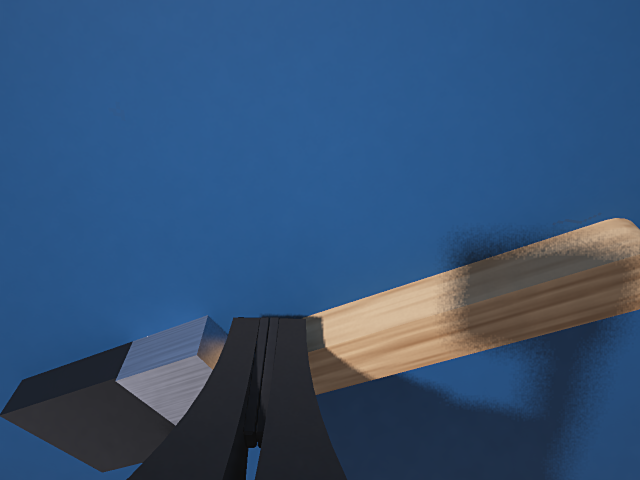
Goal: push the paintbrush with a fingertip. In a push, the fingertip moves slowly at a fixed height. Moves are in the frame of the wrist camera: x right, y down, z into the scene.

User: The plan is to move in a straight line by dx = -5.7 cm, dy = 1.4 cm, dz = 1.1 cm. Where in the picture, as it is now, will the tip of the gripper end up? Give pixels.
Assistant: (67, 367)

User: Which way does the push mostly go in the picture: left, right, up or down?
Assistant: left

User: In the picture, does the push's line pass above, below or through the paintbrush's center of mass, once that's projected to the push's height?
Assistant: Above it

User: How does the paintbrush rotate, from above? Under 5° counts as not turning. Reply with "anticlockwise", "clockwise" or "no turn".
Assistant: anticlockwise

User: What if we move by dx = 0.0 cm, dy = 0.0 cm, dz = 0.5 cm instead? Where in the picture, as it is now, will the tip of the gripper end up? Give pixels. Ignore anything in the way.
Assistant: (272, 320)

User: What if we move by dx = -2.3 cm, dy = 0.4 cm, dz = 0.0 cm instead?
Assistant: (177, 342)

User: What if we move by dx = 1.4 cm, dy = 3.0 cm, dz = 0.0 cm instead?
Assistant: (328, 446)
